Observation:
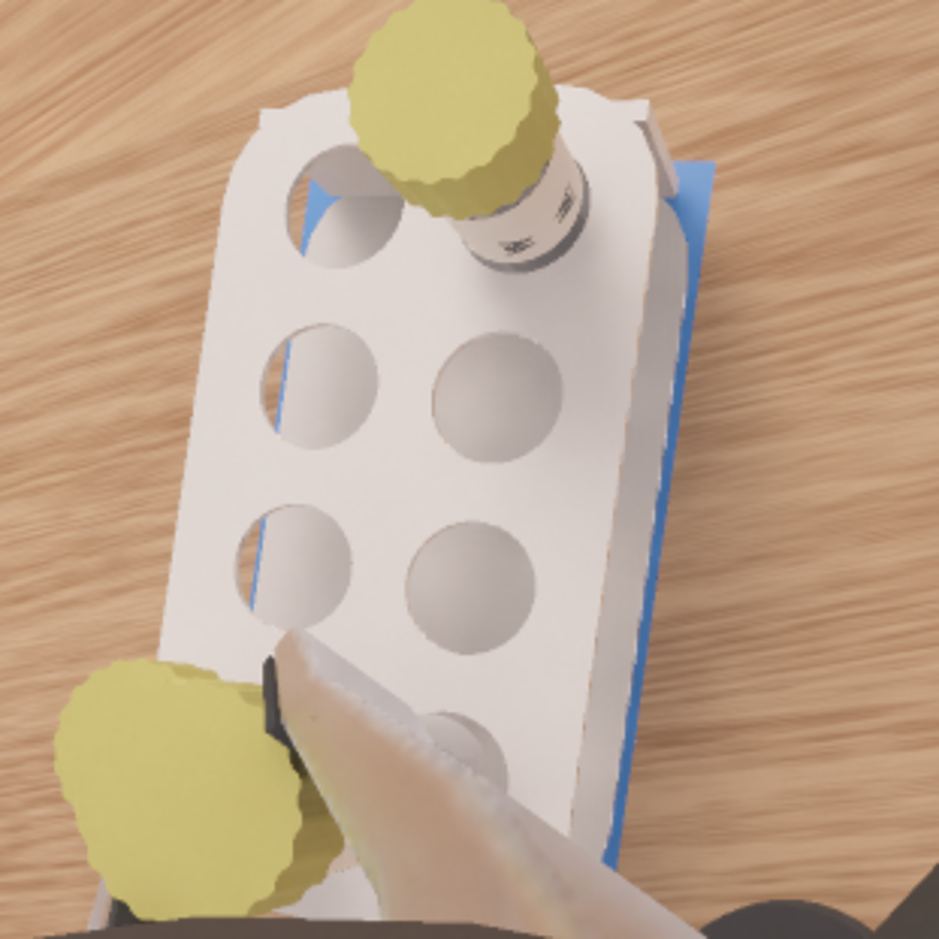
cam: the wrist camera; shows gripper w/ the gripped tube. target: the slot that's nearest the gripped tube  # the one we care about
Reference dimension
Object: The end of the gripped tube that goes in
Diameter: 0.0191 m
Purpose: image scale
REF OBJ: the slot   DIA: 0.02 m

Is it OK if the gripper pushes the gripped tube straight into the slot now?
Yes. It's lined up and straight, so slide it straight in.
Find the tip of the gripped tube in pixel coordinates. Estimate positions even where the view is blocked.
(428, 780)
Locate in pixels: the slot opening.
(442, 778)
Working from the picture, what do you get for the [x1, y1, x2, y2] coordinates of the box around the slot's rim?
[378, 711, 508, 846]
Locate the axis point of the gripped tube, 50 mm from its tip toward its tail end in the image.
(300, 792)
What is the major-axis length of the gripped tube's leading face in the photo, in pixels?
120 px
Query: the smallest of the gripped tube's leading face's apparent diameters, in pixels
114 px
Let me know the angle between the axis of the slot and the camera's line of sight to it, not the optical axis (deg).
16.1°
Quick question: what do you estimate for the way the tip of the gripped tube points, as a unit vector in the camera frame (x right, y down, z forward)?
[0.40, 0.06, 0.91]
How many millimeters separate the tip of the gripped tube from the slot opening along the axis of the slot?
7 mm
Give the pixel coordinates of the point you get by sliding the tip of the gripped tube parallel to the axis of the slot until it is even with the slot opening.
(441, 778)
